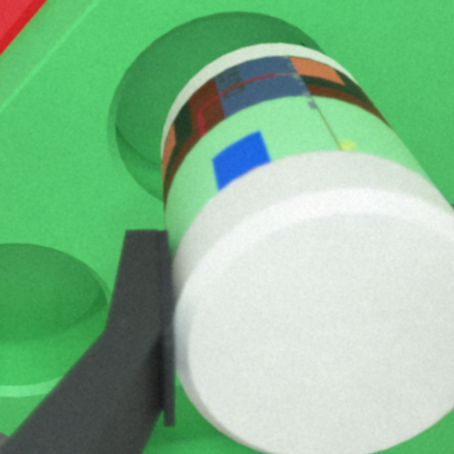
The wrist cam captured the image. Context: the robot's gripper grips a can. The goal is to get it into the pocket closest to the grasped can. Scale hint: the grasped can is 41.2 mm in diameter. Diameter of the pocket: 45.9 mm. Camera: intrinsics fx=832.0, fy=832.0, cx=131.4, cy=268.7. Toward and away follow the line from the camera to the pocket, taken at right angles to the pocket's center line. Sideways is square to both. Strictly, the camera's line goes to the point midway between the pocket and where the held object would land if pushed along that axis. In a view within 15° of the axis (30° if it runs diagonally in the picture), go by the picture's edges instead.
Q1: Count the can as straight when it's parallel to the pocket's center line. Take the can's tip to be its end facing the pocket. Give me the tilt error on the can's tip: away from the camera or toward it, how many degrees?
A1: Away from the camera, 11°

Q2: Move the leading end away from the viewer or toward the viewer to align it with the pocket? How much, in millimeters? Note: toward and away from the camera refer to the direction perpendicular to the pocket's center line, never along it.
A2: 0.5 mm away

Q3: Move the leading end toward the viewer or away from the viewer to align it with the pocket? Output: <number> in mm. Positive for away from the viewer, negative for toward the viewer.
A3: 0.5

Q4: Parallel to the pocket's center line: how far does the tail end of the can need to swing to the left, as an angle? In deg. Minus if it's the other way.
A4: -2

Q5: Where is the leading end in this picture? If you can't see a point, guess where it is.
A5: (265, 145)

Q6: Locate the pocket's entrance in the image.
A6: (224, 127)

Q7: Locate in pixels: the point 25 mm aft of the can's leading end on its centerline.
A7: (284, 199)

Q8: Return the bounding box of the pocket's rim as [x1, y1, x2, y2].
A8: [116, 21, 331, 216]

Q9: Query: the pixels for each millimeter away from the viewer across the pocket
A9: 4.1

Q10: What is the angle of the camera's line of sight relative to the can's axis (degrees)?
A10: 23

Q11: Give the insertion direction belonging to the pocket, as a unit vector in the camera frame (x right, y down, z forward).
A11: [-0.11, -0.61, 0.78]

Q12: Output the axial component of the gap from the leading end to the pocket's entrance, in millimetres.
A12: 13.9

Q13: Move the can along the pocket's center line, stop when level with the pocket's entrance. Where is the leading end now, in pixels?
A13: (249, 112)

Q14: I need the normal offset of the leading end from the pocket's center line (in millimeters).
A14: 6.0
